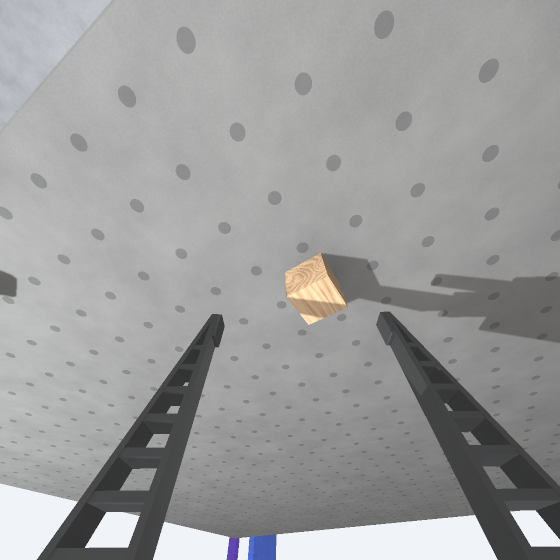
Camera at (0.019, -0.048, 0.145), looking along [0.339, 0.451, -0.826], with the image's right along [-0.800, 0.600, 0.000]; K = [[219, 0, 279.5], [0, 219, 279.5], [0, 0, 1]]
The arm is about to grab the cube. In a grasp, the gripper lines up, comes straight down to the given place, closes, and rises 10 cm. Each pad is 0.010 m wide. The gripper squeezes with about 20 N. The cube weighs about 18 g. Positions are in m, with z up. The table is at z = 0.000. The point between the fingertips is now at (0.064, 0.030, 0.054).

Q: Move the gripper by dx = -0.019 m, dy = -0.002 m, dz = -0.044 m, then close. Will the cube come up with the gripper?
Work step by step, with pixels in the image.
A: Open fingertips: (254, 262) and (379, 260)
Their height above the table: 0.010 m
Way in: clear.
The fingers overlap it by 0.021 m from their tips.
They only catch its edge, so the first finger pushes it aside.
Answer: No

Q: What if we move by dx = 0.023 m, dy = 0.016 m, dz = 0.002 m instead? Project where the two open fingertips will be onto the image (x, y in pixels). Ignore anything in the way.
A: (215, 352) and (354, 351)

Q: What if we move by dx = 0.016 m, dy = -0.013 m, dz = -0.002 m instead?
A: (189, 317) and (340, 315)

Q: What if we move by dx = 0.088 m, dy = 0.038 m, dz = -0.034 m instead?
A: (193, 359) and (289, 358)

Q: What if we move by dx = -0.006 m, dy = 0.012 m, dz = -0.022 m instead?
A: (250, 302) and (381, 300)

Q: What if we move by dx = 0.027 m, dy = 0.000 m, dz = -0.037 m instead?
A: (208, 300) and (324, 299)

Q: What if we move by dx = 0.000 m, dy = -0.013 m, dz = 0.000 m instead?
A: (206, 306) and (367, 303)

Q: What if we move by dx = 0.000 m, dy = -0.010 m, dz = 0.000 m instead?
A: (211, 310) and (370, 308)
